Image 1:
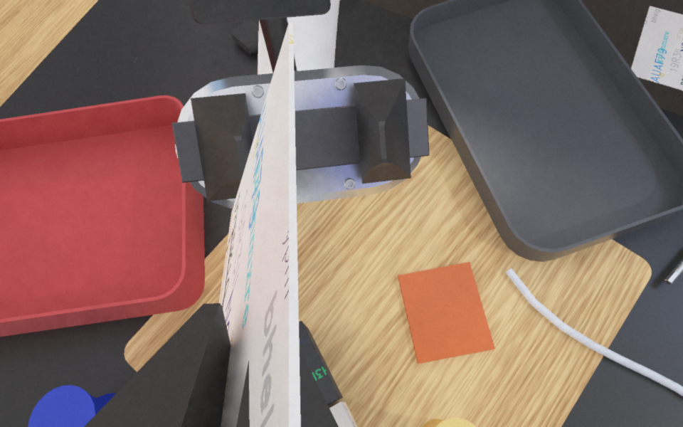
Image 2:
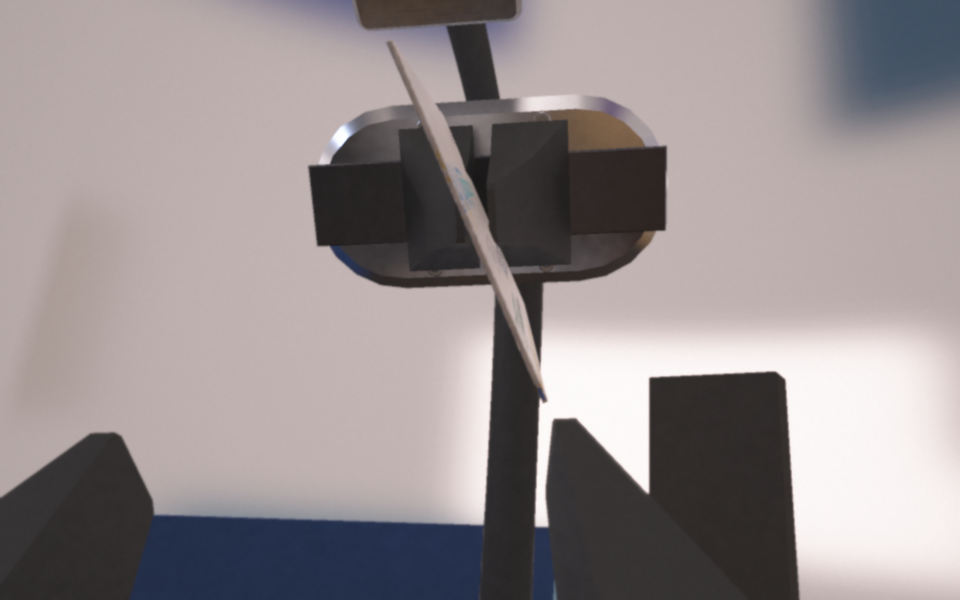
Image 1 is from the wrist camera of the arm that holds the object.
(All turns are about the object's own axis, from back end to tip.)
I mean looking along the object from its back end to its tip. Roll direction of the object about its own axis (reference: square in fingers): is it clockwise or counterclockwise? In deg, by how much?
clockwise, 21°
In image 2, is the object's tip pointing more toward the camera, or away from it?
toward
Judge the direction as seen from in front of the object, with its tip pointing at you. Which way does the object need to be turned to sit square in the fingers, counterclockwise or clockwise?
clockwise
